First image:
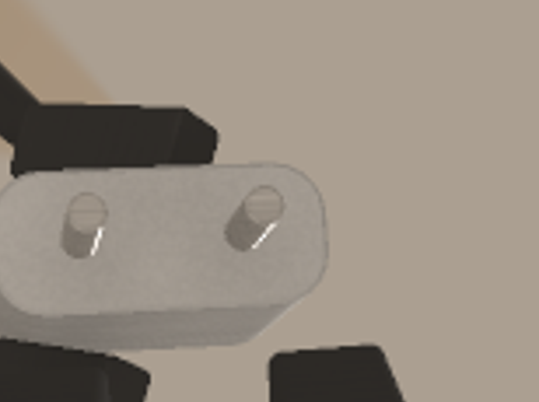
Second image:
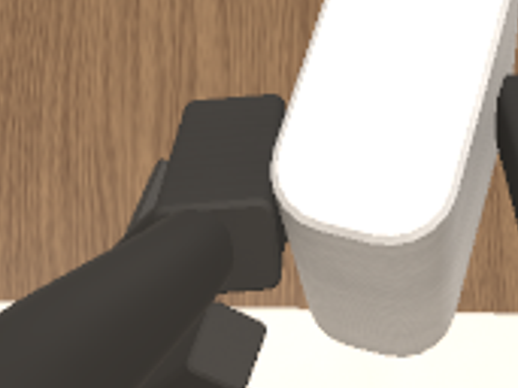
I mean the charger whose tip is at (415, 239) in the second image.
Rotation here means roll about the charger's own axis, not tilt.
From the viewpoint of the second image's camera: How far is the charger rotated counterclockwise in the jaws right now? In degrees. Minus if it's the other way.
-19.7
